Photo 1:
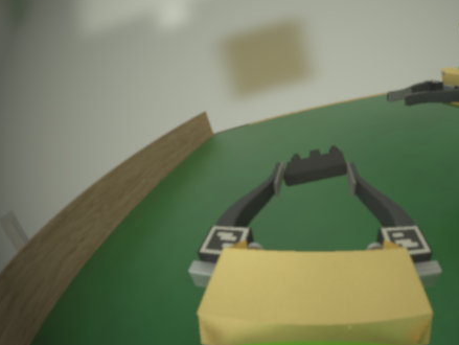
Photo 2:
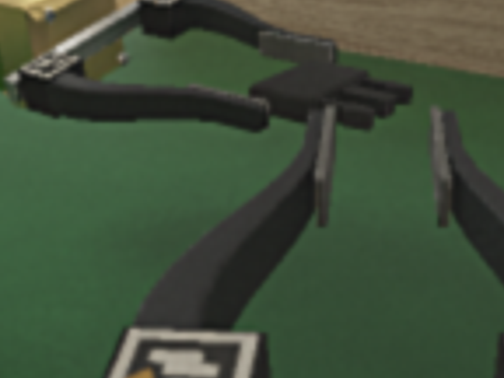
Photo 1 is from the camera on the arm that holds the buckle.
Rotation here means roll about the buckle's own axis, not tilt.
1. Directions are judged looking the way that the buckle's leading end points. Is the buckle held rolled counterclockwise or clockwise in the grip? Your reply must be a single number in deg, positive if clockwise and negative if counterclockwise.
-13
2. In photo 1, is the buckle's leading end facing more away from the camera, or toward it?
Away
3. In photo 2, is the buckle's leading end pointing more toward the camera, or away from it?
Toward
